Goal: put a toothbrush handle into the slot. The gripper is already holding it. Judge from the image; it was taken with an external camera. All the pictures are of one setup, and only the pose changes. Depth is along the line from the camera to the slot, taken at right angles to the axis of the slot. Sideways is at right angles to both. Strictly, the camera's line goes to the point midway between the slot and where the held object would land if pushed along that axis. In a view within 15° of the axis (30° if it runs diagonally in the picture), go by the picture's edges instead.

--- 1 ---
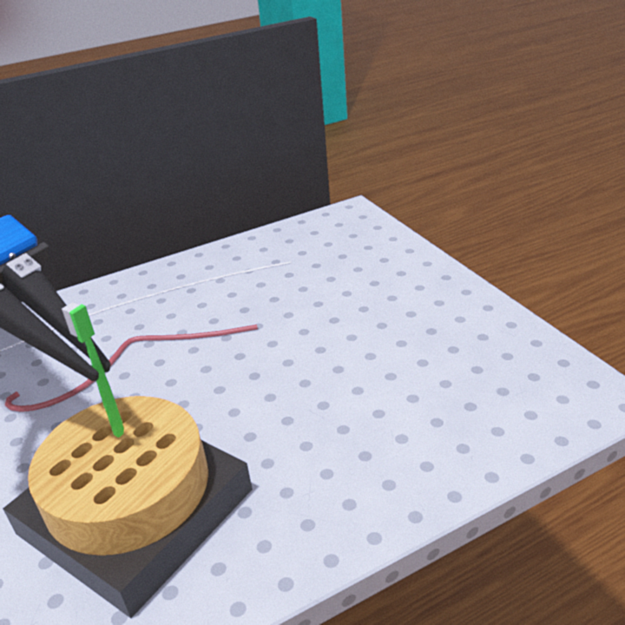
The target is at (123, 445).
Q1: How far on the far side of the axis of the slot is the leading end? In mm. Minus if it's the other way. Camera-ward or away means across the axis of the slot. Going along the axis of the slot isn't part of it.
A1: 0.0
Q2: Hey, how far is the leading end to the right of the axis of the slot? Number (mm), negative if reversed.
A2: 0.0
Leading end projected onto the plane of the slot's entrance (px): (123, 445)
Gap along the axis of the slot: 11.5 mm

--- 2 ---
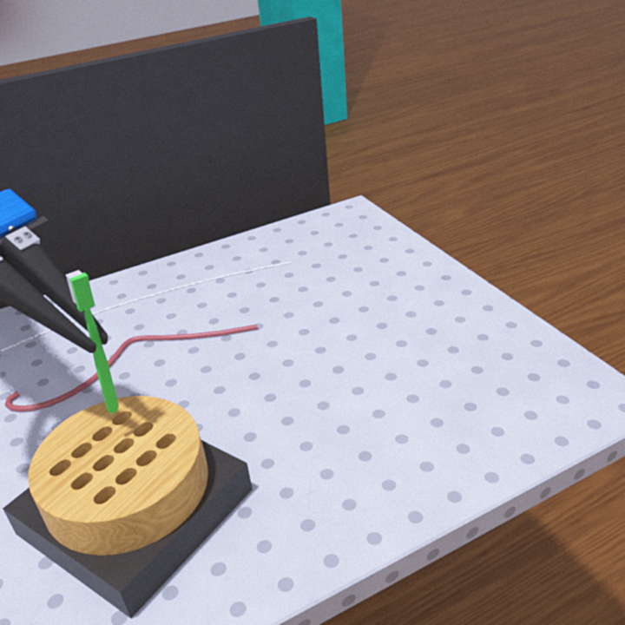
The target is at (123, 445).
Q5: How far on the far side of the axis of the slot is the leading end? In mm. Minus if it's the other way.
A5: 10.4
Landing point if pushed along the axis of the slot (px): (122, 436)
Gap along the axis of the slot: 26.8 mm

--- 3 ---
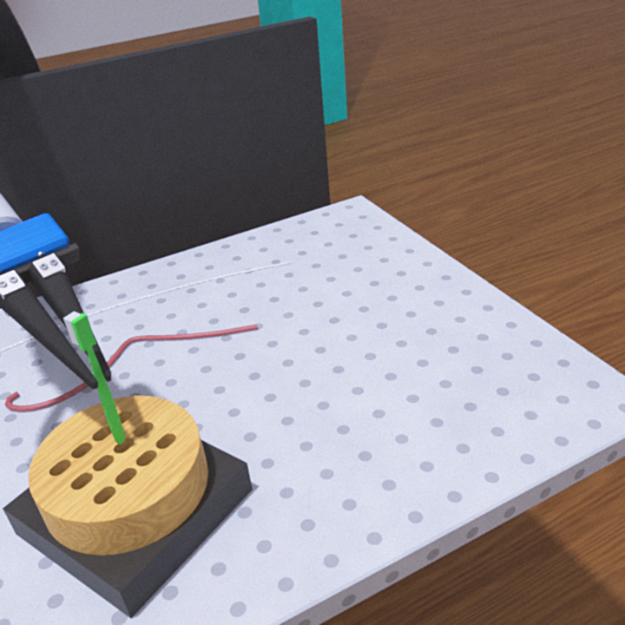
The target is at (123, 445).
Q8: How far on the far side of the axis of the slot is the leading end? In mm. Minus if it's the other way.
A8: 1.6
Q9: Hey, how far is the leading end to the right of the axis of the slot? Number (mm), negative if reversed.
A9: -0.9
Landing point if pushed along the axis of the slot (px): (122, 444)
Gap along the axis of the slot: 3.0 mm

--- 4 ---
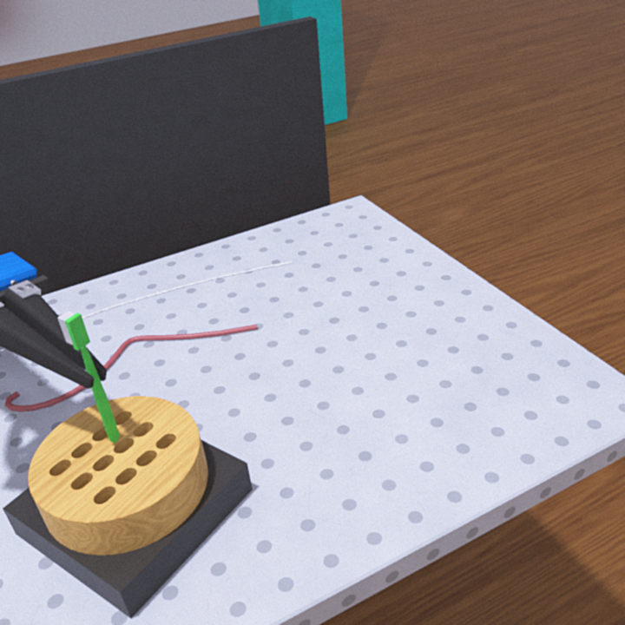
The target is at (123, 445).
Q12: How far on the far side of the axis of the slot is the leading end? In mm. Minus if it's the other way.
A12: 6.5
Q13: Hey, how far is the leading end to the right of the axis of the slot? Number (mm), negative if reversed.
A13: -4.5
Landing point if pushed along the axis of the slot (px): (116, 442)
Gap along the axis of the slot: 2.1 mm

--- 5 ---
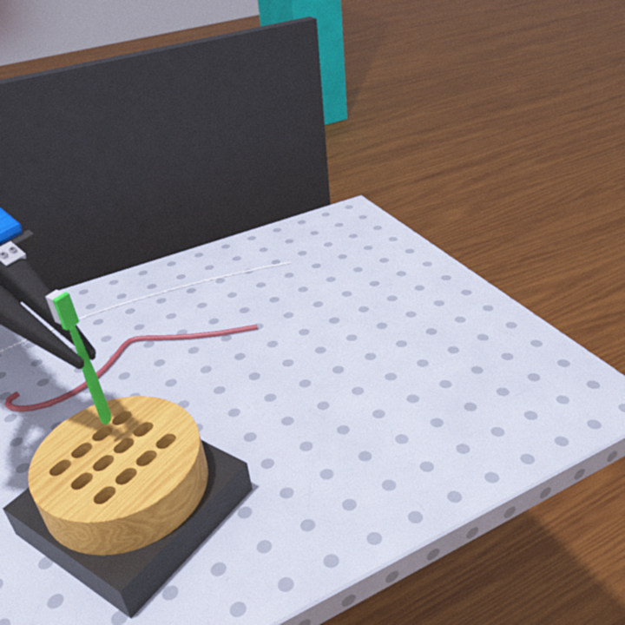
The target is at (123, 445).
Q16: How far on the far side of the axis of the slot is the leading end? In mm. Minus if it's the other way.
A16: 10.0
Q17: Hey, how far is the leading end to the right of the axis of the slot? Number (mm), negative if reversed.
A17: -5.6
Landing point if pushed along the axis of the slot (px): (113, 440)
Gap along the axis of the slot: 19.3 mm

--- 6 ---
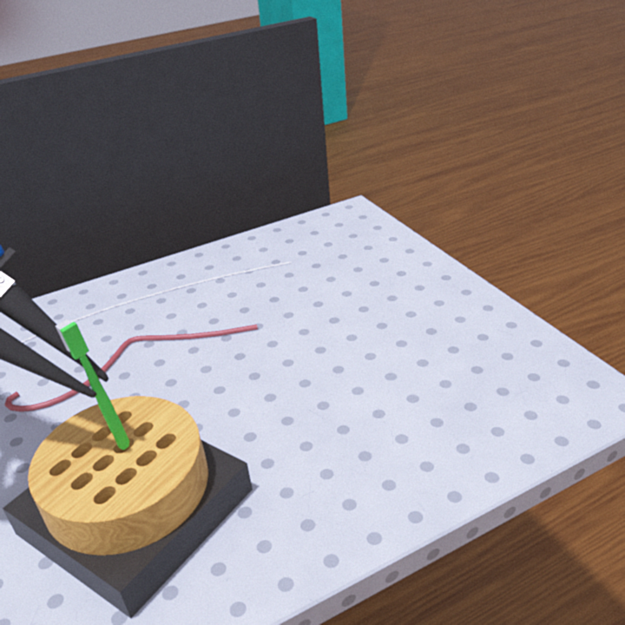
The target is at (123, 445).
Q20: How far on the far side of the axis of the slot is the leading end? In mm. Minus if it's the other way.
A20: -2.9
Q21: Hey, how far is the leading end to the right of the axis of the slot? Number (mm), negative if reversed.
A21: 0.9
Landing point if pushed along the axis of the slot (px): (125, 447)
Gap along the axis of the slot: 0.4 mm
